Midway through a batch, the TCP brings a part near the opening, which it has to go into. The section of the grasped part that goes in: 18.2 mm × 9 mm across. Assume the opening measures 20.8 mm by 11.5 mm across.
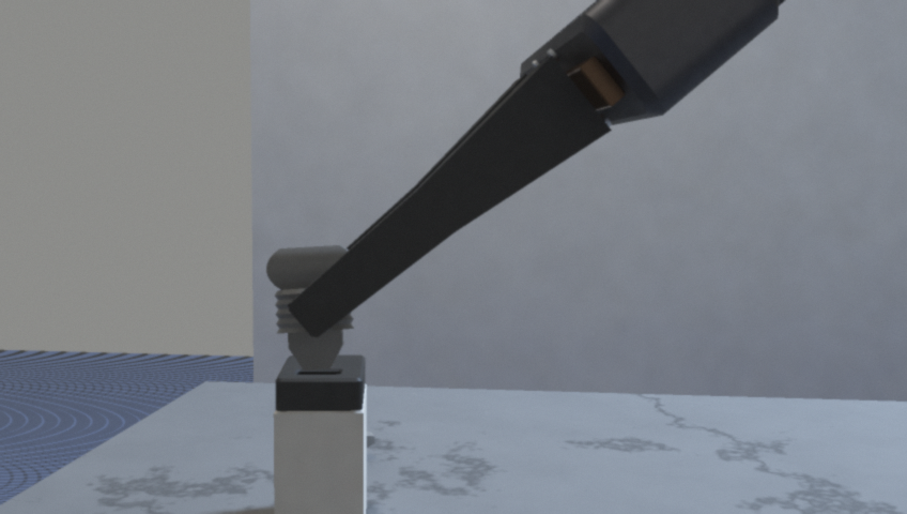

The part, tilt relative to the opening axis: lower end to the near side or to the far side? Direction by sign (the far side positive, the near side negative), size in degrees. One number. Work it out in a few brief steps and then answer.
If it were straight, the part would be seen about 79° from end-on
It's seen about 87° from end-on
Its rear end leans 87 - 79 = 8° to the far side, so its lower end points to the near side
Answer: -8
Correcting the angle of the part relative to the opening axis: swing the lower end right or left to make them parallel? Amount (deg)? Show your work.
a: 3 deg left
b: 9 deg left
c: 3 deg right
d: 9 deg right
Lower end at (317, 369)
30 mm back along its center line: (312, 281)
If it were straight, that would be at (317, 281)
The difference has a component of 4.5 px left
At about 2.97 px/mm, that's 4.5 / 2.97 = 1.5 mm
Its rear end leans asin(1.5 / 30) = 3° that way, so its lower end points right
Answer: a
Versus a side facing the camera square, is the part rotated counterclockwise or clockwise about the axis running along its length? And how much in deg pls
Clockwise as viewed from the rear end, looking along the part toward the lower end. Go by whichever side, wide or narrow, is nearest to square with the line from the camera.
4 deg clockwise
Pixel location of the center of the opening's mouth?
(318, 371)
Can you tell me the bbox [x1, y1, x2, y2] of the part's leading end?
[303, 368, 331, 370]
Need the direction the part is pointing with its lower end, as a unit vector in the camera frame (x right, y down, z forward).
[0.06, 1.00, -0.05]
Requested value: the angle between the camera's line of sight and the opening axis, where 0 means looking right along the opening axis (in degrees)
79
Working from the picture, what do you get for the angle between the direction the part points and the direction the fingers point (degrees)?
54
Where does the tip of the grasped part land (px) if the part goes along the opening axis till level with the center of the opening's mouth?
(318, 453)
